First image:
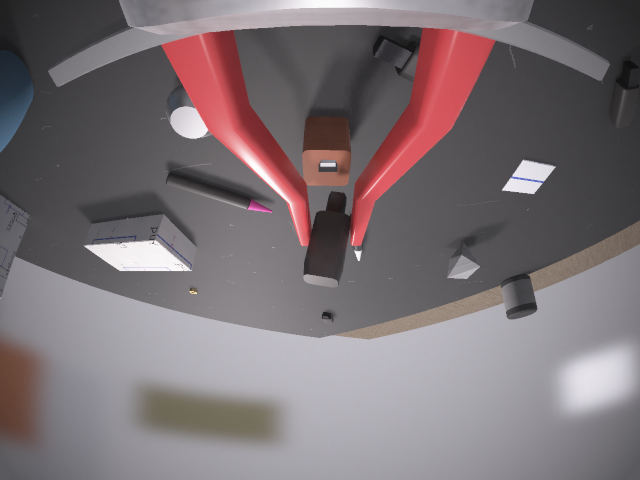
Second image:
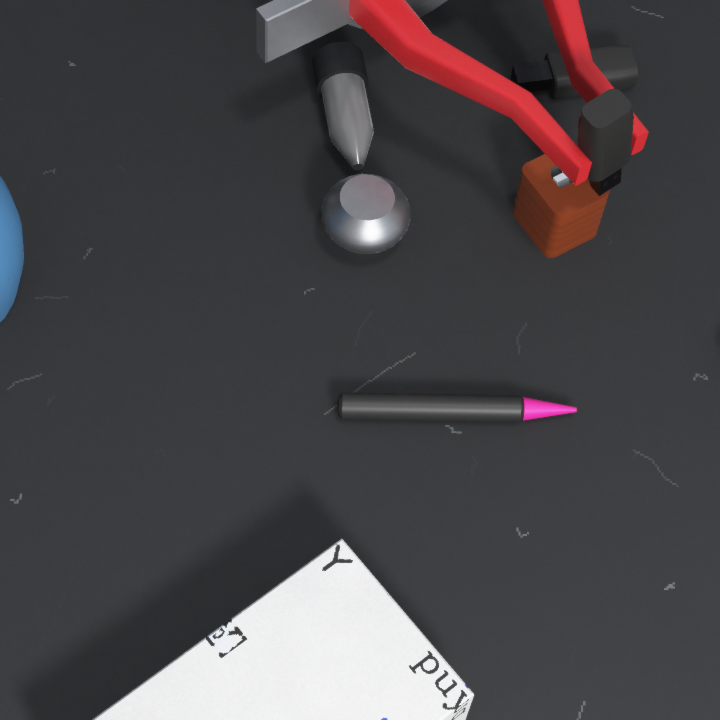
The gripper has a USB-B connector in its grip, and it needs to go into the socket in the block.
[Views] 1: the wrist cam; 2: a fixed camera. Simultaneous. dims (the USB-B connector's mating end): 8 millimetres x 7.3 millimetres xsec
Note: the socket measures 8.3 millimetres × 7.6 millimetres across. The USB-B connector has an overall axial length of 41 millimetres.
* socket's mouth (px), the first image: (328, 166)
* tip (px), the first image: (337, 196)
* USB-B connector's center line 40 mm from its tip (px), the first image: (321, 279)
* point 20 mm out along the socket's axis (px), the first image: (328, 203)
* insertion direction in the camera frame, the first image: [0.02, -0.87, 0.49]
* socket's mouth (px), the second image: (564, 174)
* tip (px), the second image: (602, 181)
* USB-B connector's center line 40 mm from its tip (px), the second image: (606, 109)
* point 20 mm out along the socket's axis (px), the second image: (574, 135)
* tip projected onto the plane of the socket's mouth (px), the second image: (598, 195)
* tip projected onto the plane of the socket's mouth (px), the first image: (337, 184)

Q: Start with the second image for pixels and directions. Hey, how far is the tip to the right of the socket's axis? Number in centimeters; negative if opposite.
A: 1.19

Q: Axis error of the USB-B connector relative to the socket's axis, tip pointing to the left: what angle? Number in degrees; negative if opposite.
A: -7

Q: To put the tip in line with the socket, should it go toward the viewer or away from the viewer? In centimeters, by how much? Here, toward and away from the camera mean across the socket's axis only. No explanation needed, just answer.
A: away, 0.45 cm

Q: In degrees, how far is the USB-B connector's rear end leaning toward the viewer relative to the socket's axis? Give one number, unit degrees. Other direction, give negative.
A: 7
